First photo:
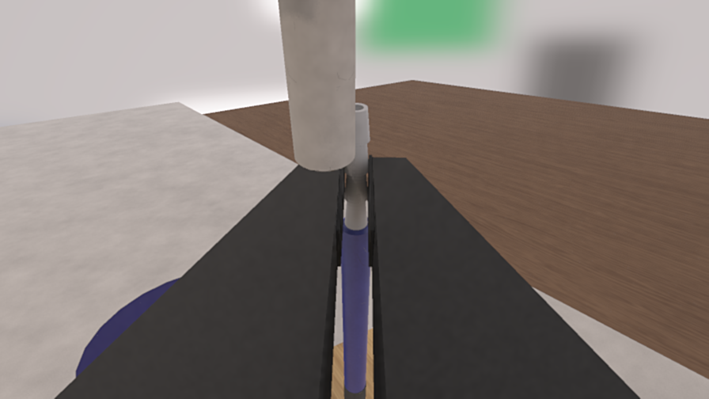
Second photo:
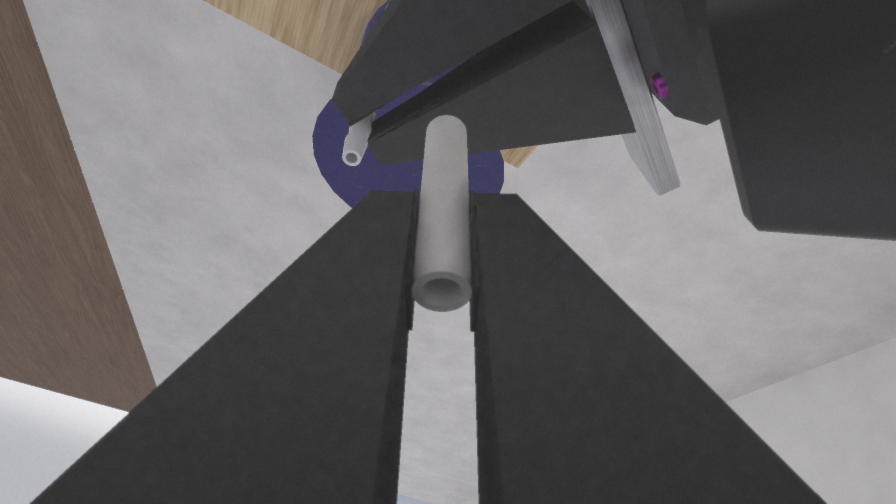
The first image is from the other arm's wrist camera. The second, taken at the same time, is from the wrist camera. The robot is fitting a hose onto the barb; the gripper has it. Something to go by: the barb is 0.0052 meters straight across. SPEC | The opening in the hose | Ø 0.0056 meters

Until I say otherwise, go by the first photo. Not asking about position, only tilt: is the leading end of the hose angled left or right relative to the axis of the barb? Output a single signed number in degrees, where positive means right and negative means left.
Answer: 0.0
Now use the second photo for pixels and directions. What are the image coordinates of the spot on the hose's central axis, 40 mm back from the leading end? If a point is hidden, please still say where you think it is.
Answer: (442, 275)
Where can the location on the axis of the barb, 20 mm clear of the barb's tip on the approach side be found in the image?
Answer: (334, 216)
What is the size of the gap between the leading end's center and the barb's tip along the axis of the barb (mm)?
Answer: 2.2 mm
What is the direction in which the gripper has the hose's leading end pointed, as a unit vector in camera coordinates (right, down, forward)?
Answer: [0.01, -0.68, 0.73]
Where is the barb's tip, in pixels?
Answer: (351, 158)
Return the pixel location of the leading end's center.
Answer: (446, 133)
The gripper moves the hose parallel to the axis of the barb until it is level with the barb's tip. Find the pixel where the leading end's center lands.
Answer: (446, 127)
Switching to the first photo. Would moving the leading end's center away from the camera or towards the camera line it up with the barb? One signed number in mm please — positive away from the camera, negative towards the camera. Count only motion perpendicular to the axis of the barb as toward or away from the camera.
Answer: +21.2
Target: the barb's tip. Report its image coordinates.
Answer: (356, 107)
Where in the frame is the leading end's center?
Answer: (325, 156)
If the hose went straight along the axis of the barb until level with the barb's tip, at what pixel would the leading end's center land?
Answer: (325, 170)
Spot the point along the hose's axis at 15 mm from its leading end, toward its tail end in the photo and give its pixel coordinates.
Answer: (319, 40)
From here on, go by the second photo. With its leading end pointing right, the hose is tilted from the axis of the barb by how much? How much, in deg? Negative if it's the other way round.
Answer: 0.0
